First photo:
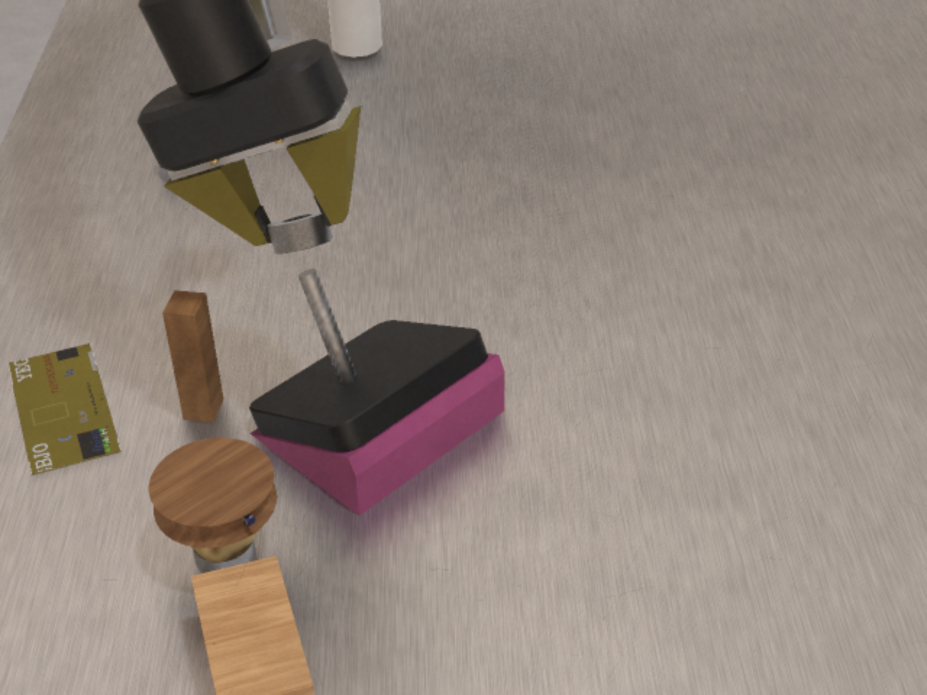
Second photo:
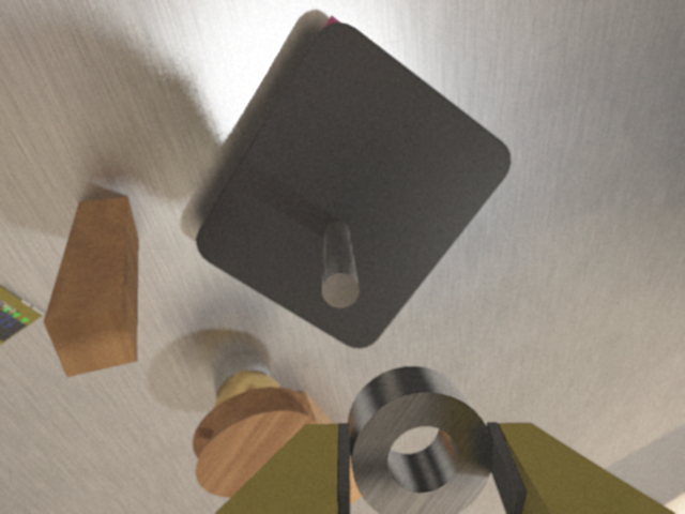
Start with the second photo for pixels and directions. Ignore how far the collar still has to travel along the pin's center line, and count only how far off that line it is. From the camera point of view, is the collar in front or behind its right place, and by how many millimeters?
Behind, 28.1 mm
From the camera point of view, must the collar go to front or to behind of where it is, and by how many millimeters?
To front, 28.1 mm
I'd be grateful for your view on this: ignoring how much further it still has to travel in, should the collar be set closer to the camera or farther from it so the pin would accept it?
closer
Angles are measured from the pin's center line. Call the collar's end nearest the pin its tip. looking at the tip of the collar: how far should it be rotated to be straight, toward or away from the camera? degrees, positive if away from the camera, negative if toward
-9°
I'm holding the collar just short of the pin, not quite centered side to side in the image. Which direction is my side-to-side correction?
Leftward.
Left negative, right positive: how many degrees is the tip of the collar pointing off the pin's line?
-4°
